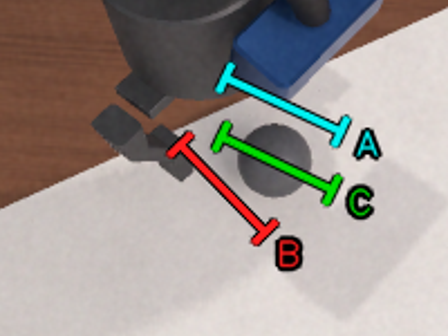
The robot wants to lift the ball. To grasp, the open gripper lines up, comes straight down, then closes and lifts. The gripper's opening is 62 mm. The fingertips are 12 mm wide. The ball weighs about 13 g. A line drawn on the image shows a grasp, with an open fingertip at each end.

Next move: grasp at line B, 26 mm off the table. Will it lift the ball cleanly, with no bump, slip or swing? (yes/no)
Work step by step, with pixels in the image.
Open fingertips: (180, 144) and (265, 232)
Way in: clear.
Between the pads: nothing. They close 8 mm to the side of it.
Answer: no
